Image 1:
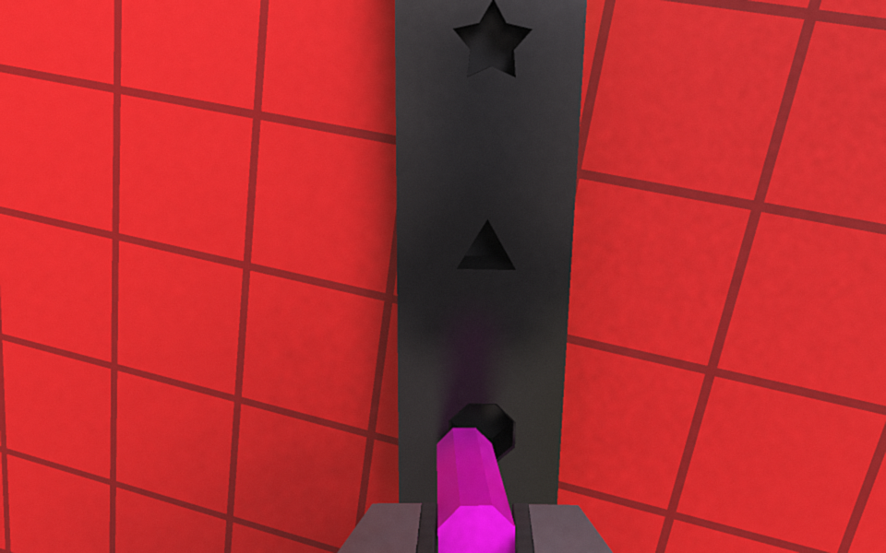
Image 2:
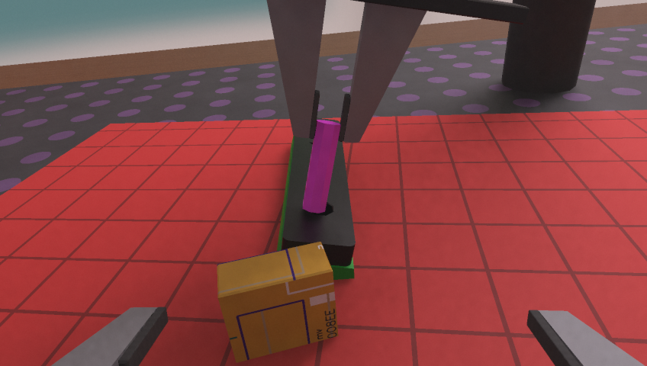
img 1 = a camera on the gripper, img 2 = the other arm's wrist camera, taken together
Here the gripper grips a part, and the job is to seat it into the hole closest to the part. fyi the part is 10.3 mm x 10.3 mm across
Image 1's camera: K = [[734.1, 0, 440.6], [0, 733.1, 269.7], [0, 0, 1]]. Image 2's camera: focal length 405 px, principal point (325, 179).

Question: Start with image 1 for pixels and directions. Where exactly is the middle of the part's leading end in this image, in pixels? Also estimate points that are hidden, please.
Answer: (464, 455)
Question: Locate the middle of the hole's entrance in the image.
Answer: (481, 434)
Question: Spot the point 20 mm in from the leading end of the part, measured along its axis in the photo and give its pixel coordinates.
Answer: (469, 491)
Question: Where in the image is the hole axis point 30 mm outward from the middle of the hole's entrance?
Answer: (484, 530)
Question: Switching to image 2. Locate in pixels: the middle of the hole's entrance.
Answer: (320, 207)
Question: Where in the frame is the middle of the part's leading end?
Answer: (313, 208)
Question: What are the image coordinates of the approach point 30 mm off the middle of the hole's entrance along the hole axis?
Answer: (328, 150)
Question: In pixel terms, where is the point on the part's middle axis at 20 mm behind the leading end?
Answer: (320, 167)
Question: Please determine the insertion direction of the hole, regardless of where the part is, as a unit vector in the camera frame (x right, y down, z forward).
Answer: [-0.13, 0.86, 0.49]
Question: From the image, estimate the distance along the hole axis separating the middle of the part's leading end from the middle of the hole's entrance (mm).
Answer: 1.4
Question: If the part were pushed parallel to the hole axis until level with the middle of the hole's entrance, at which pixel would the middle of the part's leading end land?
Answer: (313, 211)
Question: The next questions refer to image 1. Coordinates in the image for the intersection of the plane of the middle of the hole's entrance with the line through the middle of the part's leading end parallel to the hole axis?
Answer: (464, 451)
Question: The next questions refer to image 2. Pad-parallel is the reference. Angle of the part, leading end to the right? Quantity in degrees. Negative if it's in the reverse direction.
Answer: -3
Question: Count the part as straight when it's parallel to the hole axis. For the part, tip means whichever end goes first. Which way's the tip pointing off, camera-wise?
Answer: Toward the camera.
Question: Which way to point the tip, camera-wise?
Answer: Away from the camera.
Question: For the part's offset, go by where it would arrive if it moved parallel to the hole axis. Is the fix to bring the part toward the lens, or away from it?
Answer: Away from the lens, 4.0 mm.
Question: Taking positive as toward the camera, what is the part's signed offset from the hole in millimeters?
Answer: +4.0 mm
